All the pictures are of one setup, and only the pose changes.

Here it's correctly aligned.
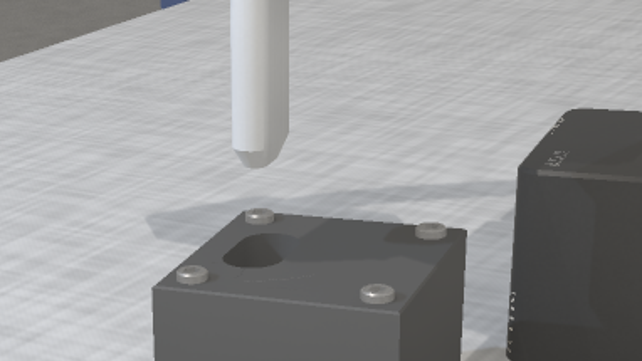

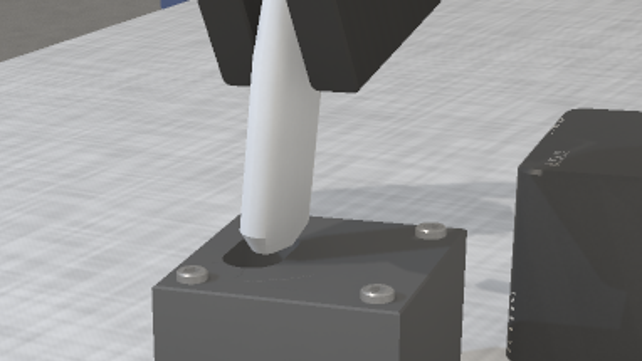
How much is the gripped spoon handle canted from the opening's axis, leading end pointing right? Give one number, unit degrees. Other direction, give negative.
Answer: -5
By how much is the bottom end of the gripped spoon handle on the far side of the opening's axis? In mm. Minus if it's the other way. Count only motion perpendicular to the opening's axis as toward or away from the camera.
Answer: -1
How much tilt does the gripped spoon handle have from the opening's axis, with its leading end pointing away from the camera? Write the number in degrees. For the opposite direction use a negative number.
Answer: +2
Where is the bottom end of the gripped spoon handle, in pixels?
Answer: [272, 246]

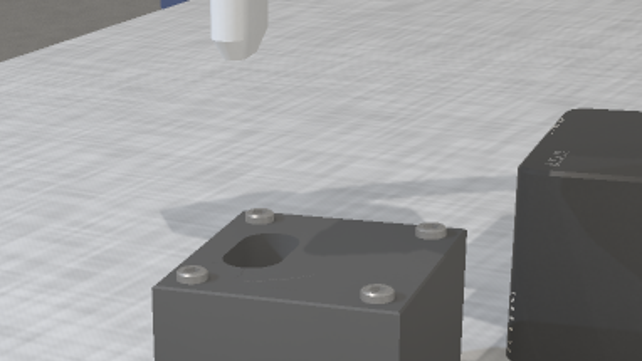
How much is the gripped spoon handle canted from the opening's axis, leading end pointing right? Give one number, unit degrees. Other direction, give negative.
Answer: 0
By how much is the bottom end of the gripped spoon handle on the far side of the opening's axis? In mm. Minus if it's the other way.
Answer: +3
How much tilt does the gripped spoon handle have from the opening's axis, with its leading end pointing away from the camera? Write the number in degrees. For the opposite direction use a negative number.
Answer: 0
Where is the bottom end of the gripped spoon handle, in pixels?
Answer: [240, 54]

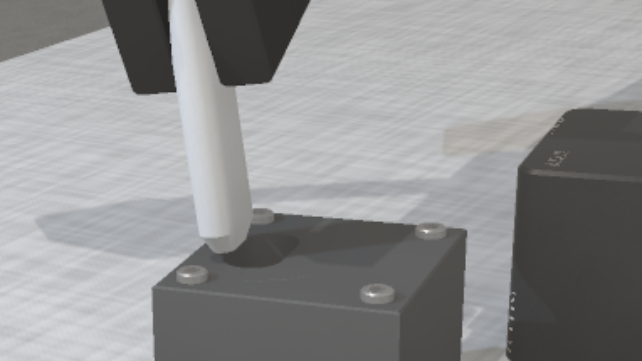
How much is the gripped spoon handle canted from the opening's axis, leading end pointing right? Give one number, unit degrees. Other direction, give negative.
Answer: +7
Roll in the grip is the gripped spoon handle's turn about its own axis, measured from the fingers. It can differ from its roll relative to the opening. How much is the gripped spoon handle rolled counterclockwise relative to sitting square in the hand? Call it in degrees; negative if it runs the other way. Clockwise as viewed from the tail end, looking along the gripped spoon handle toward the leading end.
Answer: +2
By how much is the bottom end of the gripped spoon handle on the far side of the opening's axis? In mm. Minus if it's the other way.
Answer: 0
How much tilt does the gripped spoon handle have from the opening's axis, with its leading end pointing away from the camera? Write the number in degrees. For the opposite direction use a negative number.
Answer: -3
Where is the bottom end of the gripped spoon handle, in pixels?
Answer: [229, 245]

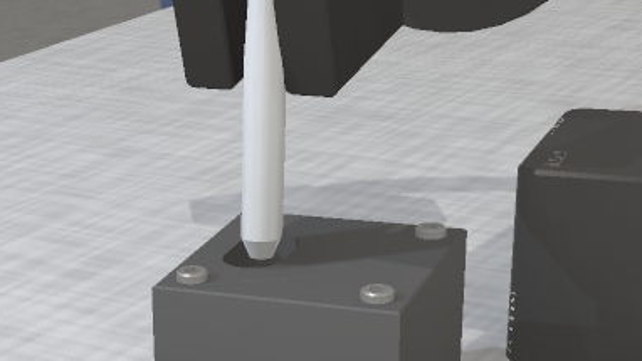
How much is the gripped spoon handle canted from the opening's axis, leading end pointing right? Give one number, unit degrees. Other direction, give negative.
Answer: -1
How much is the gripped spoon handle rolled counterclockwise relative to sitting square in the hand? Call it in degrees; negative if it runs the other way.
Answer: +25
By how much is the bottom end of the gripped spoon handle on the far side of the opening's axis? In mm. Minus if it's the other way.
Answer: -3
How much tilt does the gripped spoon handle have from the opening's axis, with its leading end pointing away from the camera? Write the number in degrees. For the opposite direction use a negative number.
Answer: -5
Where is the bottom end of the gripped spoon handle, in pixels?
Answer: [261, 252]

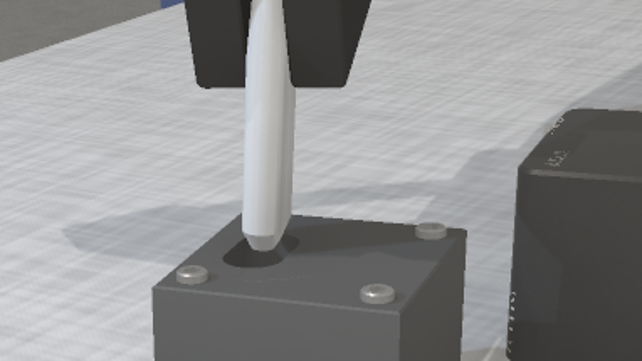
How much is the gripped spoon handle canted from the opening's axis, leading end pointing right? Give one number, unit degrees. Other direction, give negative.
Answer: -2
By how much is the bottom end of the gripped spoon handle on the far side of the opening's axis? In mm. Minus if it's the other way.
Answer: +4
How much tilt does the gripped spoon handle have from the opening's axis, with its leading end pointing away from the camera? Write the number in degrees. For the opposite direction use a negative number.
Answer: +1
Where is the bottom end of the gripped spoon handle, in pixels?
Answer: [266, 242]
